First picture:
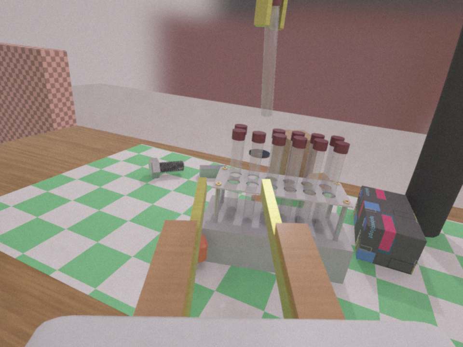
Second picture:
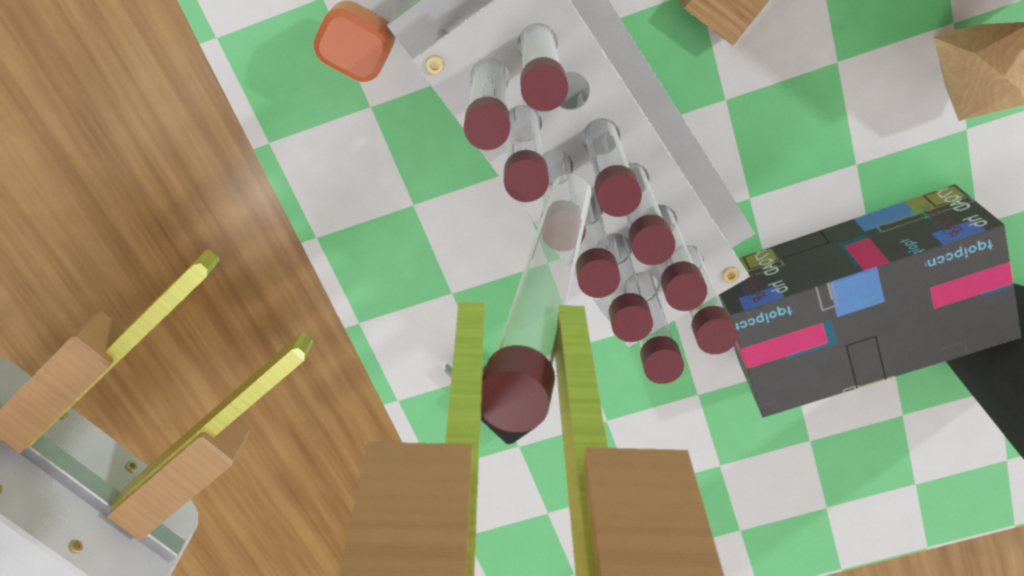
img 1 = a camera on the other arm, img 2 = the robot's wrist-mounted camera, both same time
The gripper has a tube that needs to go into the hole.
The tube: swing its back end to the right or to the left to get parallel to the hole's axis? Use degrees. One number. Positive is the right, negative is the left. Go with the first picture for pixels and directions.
5
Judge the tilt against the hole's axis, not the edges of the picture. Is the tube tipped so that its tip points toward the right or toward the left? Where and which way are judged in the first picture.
Its tip points toward the right.
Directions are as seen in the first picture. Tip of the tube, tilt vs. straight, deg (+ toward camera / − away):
-9°
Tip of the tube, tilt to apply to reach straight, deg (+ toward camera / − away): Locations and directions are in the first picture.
9°
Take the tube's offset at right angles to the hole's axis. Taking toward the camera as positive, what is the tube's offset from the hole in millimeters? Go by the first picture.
8 mm
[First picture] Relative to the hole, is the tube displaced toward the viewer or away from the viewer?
Toward the viewer
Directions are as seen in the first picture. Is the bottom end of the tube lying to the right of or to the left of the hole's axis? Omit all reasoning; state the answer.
Right
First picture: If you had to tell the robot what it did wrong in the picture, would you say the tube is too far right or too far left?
I'd say it's too far right.
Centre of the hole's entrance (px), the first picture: (253, 176)
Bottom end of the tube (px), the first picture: (266, 115)
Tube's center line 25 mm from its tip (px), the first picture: (267, 89)
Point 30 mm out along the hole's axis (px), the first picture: (256, 151)
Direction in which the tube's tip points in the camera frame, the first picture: [0.01, 0.85, 0.53]
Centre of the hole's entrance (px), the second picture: (570, 91)
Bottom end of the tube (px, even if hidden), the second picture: (571, 190)
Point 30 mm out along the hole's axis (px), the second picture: (576, 117)
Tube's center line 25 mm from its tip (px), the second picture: (561, 228)
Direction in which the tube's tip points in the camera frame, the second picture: [0.16, -0.47, 0.87]
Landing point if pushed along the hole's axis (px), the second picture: (557, 115)
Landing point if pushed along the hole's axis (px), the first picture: (257, 180)
